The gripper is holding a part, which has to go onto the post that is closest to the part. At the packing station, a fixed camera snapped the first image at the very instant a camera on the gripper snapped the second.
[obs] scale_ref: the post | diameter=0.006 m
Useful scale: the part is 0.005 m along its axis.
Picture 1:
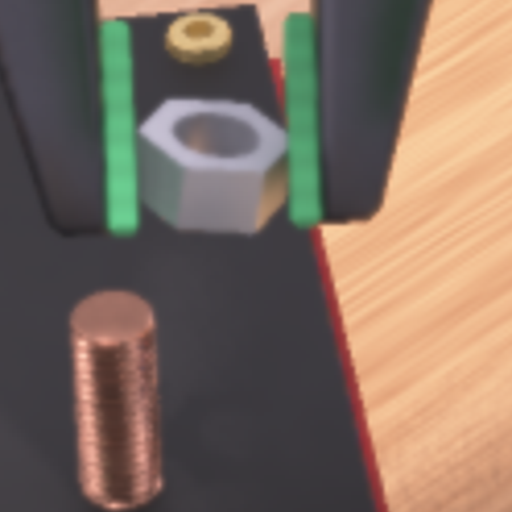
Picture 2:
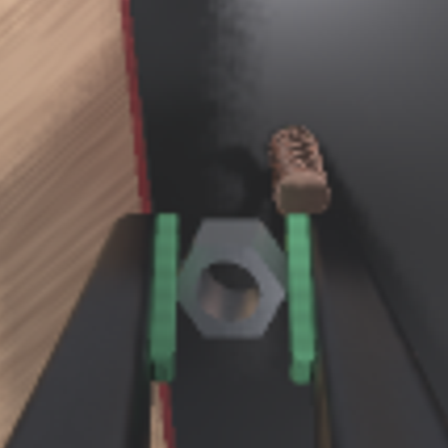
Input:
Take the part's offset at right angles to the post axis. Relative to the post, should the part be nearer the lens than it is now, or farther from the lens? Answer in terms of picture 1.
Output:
Nearer
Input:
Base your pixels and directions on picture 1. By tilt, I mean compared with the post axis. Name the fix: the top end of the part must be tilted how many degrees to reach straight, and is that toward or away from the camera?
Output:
8 degrees toward the camera
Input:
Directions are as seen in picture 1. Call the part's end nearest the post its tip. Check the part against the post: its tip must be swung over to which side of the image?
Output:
Right
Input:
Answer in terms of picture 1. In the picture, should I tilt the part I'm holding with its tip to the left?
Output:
No
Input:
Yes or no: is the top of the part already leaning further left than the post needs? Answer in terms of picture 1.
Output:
no
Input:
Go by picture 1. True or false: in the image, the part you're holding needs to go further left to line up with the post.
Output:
True
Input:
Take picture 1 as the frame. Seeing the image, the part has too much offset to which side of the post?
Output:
The right
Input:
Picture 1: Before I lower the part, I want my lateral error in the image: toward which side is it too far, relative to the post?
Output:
The right.
